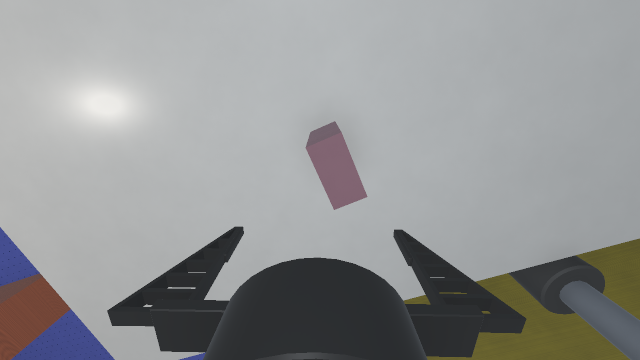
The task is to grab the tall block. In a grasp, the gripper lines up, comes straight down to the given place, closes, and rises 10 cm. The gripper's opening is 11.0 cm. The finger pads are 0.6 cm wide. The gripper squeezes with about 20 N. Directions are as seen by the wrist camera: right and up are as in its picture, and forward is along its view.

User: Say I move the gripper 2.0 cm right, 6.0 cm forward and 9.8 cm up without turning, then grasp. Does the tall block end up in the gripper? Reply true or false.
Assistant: false

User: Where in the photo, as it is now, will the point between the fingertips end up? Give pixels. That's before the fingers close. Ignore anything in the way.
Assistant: [338, 118]

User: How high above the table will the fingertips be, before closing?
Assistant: 6.3 cm

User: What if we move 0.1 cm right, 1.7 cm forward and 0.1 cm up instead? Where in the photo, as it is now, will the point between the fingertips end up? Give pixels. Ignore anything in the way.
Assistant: [320, 225]

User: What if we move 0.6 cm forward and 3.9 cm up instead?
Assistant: [318, 179]

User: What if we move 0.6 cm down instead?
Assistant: [318, 239]

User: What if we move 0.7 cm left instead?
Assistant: [308, 231]

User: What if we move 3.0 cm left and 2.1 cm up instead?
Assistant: [277, 203]

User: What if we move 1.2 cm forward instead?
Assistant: [318, 227]

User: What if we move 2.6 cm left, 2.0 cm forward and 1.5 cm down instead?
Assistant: [287, 244]

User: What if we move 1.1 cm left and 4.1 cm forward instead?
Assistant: [306, 221]
